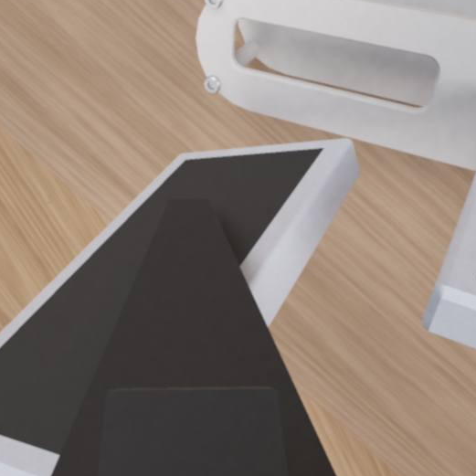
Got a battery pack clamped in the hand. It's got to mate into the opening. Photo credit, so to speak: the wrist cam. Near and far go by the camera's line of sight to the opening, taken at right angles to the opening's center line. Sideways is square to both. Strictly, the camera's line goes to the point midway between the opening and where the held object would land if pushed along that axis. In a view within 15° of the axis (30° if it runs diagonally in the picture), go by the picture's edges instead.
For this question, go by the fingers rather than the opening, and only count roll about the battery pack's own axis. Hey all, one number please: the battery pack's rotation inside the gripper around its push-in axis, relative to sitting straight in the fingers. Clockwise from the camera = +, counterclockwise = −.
-23°

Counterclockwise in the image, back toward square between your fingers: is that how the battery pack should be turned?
No

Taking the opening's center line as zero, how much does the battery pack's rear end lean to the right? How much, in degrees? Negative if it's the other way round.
0

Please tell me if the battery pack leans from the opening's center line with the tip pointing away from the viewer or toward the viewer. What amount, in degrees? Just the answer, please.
0 degrees

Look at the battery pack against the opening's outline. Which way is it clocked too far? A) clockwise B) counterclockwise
B

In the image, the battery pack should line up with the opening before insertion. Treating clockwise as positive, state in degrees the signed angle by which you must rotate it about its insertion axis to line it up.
+23°

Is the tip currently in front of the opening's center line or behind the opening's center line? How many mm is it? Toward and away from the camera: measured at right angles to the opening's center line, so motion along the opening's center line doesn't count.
behind, 18 mm

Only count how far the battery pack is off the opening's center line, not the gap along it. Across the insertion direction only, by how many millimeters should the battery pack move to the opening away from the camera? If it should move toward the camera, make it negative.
-18 mm
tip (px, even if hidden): (264, 161)
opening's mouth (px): (325, 64)
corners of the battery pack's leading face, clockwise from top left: (185, 155), (349, 140), (356, 169), (195, 178)
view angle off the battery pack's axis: 40 degrees
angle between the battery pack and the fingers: 30 degrees
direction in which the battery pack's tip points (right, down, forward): [0.49, -0.58, 0.65]
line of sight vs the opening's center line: 30 degrees
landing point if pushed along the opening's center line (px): (296, 122)
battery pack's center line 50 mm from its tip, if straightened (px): (156, 293)
